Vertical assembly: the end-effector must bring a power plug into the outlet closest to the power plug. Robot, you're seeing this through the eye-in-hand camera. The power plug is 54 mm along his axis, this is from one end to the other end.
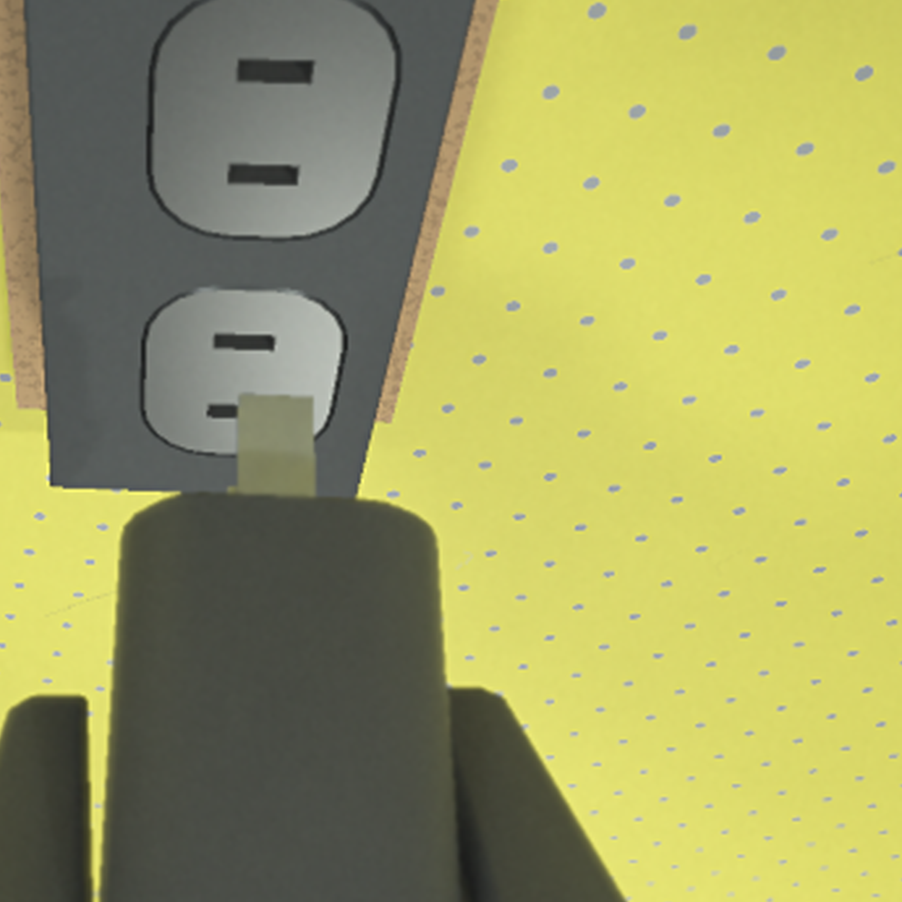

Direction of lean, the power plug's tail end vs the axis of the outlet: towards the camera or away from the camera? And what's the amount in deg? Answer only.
0°
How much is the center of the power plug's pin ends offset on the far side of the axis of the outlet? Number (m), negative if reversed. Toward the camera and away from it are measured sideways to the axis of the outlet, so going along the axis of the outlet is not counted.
-0.0005
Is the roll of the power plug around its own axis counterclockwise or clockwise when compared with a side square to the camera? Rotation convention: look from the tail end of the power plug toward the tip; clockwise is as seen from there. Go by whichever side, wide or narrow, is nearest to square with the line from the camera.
Clockwise
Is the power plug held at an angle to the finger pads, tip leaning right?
Yes
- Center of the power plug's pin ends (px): (268,445)
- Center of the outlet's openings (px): (268,125)
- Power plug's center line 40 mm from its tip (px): (266,860)
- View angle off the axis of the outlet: 40°
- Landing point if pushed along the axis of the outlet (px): (269,120)
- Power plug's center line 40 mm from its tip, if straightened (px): (267,860)
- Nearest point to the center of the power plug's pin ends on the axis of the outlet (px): (268,449)
